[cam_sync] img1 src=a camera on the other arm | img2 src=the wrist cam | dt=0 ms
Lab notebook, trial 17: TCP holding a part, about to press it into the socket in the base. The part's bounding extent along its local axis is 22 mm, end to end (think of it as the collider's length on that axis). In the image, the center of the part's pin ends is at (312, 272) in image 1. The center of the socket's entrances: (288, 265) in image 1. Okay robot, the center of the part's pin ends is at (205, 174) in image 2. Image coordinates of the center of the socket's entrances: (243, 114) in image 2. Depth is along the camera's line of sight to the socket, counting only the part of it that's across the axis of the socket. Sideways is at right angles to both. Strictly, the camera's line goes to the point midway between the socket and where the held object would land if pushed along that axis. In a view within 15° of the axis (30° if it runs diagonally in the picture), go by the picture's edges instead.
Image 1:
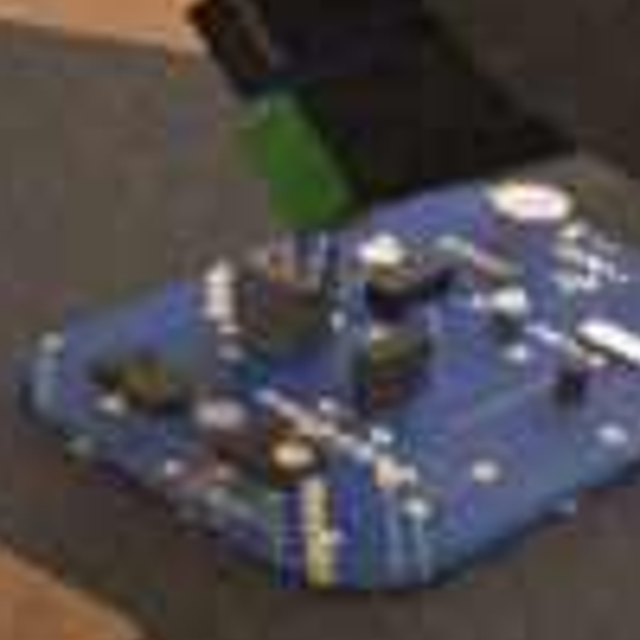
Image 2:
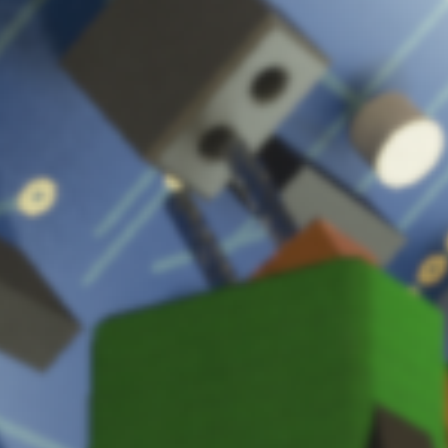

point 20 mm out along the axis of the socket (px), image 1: (305, 87)
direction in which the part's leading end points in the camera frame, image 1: [-0.09, 0.84, 0.54]
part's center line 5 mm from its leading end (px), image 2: (250, 250)
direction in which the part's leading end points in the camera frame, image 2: [-0.42, -0.69, 0.59]
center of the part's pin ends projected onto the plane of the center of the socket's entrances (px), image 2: (199, 167)
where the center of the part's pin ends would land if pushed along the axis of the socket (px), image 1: (312, 277)
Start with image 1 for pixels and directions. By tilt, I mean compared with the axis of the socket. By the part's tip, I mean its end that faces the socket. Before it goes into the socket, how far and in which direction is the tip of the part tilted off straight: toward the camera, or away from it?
6° away from the camera
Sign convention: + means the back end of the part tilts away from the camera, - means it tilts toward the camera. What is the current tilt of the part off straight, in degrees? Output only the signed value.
-6
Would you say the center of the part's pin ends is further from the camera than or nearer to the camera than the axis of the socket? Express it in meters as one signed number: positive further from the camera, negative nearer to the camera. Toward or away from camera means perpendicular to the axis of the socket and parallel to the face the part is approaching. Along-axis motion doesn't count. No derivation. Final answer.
-0.0019
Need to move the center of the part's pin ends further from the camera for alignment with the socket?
yes
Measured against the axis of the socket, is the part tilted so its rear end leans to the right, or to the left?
right
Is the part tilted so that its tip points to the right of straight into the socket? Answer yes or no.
no
